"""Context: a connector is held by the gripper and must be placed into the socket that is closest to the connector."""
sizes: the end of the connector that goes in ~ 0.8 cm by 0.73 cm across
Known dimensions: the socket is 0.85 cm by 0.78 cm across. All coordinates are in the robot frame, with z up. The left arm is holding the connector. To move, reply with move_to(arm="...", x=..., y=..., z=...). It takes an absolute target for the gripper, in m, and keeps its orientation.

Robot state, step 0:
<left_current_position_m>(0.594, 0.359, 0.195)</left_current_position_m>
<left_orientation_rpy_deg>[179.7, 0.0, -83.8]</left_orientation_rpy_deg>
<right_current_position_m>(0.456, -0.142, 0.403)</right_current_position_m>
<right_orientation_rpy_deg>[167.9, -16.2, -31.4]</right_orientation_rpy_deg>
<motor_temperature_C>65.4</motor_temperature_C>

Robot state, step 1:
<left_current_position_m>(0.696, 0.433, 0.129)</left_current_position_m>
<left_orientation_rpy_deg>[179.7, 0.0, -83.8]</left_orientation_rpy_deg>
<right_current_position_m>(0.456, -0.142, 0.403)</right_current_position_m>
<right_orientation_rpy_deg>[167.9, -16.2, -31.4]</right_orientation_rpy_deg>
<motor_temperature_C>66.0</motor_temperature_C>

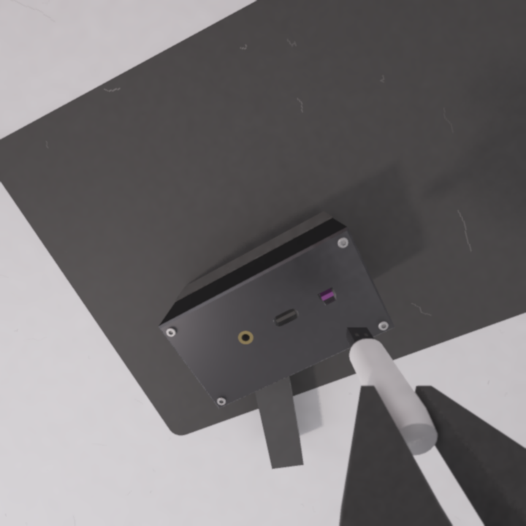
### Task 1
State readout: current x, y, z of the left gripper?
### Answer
(0.696, 0.433, 0.129)

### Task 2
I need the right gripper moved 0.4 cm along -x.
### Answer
move_to(arm="right", x=0.452, y=-0.142, z=0.403)

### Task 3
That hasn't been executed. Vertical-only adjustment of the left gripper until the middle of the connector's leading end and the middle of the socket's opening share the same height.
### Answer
move_to(arm="left", x=0.696, y=0.433, z=0.095)
